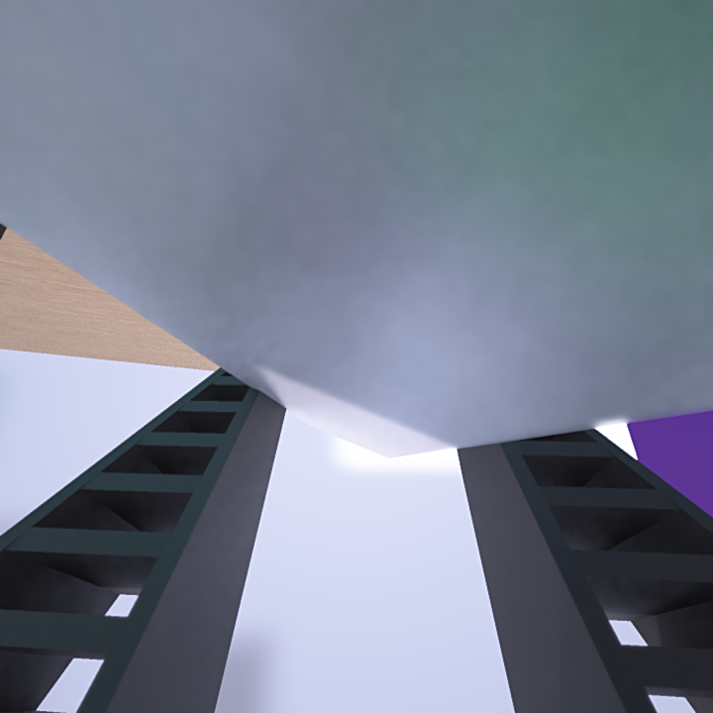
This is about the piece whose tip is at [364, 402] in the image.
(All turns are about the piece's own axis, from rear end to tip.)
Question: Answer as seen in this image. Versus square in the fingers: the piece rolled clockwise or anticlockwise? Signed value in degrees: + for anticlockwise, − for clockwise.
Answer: -20.0
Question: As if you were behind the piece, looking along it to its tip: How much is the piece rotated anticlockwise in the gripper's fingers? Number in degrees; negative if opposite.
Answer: -20.0
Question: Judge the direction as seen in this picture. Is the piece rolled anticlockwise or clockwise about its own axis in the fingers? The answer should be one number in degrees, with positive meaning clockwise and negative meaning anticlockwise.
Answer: +20.0
